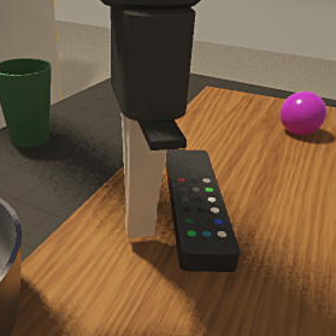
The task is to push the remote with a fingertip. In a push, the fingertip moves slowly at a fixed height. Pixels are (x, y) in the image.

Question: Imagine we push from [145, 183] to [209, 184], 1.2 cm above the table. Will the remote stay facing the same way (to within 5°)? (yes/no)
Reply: no

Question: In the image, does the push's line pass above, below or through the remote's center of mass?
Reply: Above it

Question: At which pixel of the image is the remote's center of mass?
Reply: [195, 199]
